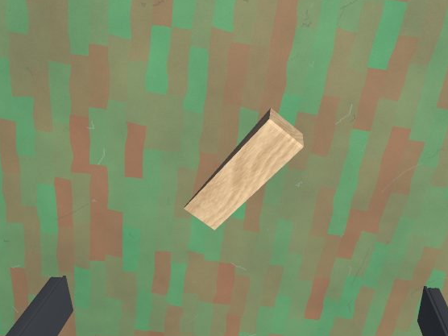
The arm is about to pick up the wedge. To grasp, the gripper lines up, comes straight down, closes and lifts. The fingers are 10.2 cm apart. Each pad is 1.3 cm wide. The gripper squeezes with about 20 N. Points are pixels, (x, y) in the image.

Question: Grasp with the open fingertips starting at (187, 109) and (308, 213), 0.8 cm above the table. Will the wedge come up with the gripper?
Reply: Yes.
